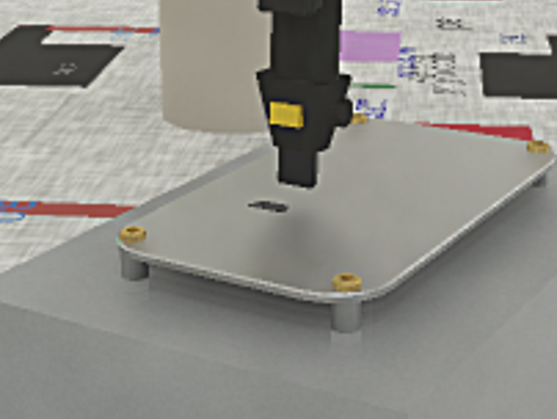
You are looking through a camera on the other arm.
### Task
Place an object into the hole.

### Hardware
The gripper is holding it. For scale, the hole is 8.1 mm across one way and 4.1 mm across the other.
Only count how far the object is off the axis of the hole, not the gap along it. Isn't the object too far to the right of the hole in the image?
Yes
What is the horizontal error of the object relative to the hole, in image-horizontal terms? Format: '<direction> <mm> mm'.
right 6 mm
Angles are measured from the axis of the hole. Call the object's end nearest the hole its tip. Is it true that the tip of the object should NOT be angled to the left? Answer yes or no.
yes
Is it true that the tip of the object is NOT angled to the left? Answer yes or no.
no
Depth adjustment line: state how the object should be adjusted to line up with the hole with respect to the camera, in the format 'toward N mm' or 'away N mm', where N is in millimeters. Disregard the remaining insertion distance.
toward 3 mm
